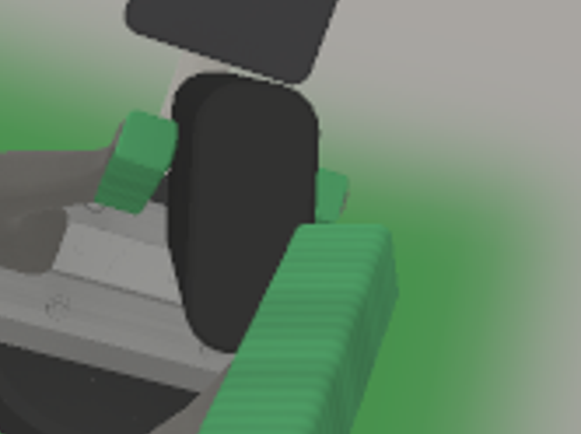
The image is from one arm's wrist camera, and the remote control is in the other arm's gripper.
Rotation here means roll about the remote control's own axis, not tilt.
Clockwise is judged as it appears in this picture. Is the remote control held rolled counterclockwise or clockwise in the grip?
counterclockwise

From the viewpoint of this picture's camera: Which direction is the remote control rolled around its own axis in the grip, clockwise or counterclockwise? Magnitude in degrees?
counterclockwise, 16°
